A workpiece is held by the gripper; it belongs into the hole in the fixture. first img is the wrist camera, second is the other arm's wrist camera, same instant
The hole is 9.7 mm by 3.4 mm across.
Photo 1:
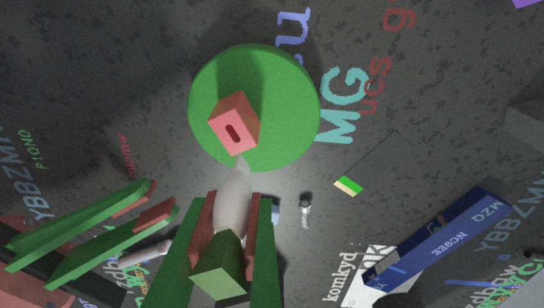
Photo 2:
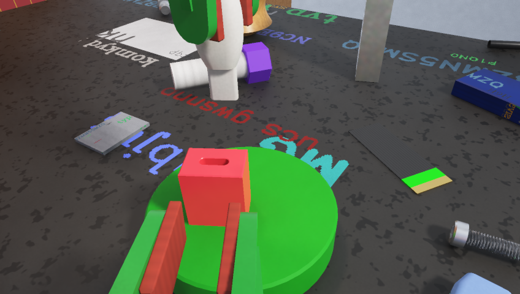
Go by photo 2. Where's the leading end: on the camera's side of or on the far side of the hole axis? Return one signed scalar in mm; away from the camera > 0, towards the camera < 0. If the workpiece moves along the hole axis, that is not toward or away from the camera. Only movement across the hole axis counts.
5

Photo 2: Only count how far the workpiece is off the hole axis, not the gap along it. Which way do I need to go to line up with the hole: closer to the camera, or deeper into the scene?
Closer to the camera.

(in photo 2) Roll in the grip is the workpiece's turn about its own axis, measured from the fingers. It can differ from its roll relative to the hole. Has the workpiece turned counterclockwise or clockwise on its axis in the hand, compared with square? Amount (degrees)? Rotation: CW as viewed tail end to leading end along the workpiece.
counterclockwise, 27 degrees
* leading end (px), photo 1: (243, 162)
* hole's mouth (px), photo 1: (232, 133)
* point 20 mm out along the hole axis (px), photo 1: (224, 159)
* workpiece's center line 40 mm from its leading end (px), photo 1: (224, 258)
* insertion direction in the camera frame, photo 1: [0.02, -0.54, 0.84]
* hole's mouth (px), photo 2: (213, 161)
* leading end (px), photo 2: (224, 98)
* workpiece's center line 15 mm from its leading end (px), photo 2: (219, 51)
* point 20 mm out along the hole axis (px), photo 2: (206, 108)
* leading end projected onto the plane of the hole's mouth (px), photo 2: (230, 150)
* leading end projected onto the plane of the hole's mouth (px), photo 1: (249, 136)
